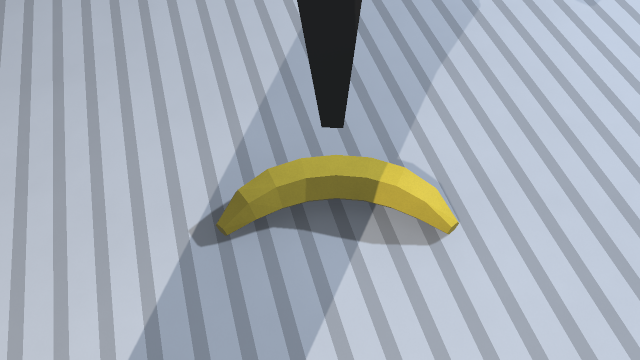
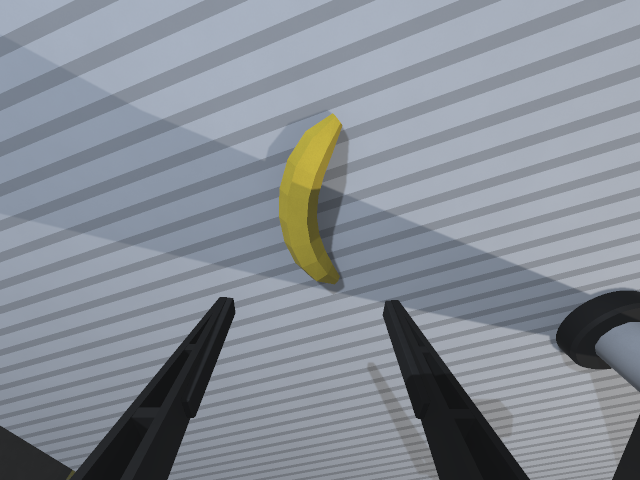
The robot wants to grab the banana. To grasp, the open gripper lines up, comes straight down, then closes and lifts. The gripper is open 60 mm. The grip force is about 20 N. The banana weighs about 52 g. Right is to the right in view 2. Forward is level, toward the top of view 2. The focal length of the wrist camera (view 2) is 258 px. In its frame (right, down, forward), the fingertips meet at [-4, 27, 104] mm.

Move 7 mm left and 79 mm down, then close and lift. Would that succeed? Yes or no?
No
